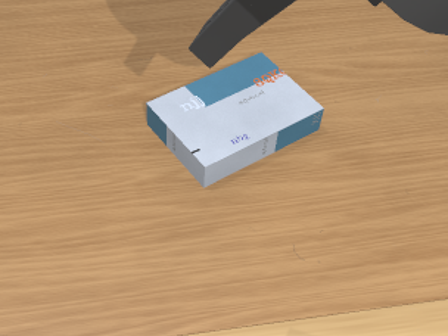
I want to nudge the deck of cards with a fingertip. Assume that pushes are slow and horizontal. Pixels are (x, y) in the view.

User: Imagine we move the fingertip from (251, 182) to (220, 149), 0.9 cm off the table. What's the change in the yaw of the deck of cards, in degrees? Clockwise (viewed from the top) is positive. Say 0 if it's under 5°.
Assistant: 14
